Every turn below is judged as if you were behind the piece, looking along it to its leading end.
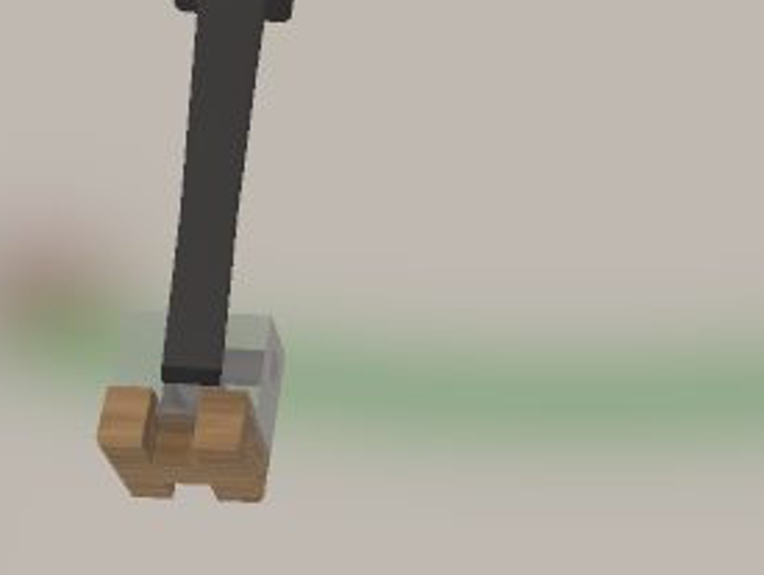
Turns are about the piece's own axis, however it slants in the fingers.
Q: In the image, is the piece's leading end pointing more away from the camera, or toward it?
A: toward
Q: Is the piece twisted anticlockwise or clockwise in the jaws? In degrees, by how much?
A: clockwise, 15°
